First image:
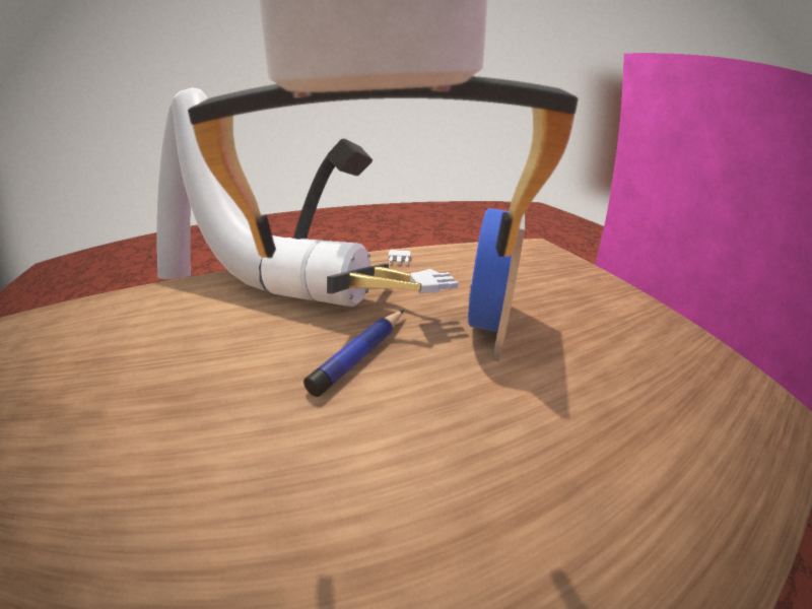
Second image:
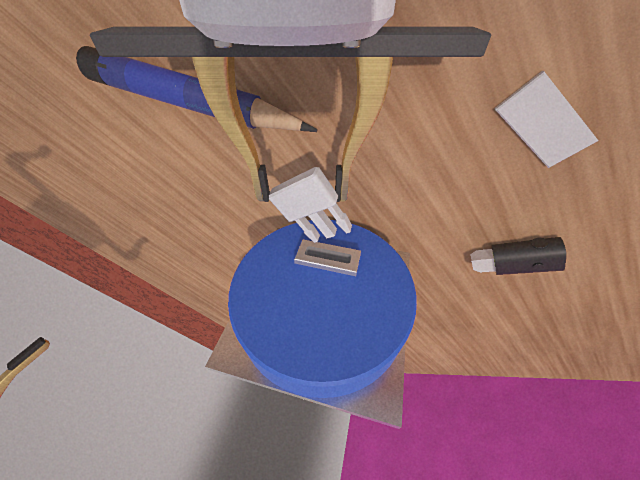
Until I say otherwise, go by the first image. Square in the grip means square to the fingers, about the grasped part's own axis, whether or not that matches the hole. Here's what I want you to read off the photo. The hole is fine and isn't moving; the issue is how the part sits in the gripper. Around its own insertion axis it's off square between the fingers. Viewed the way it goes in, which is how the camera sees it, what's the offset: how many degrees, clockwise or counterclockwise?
17 degrees clockwise

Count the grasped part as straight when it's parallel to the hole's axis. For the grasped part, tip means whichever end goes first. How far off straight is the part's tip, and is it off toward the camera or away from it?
32°, away from the camera

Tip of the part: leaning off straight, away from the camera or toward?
Away

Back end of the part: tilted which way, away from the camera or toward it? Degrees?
Toward the camera, 32°

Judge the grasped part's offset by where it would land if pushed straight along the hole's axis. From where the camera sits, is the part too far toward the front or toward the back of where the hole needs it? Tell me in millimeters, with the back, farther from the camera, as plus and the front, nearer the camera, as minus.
+2.0 mm

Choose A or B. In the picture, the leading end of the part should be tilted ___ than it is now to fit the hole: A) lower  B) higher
A

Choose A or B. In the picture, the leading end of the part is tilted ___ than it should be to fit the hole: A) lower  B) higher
B
